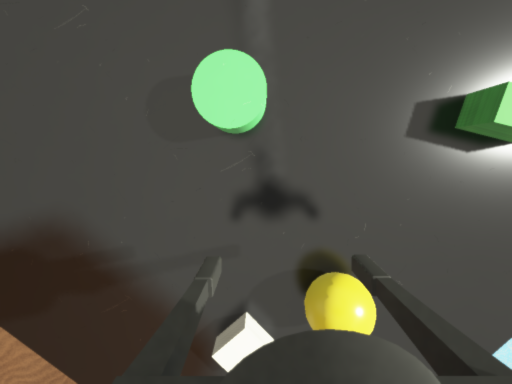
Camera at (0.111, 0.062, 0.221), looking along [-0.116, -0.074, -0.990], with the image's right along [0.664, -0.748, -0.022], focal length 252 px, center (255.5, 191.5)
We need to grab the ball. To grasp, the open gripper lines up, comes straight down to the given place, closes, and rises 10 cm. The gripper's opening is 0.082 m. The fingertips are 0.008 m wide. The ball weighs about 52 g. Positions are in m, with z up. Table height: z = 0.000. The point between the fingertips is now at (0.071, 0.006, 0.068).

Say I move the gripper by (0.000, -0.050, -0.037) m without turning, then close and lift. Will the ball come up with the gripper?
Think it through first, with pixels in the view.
Open fingertips: (276, 285) and (379, 284)
Their height above the table: 0.031 m
Way in: clear.
The fingers overlap it by 0.017 m from their tips.
They only catch its edge, so the first finger pushes it aside.
Answer: No
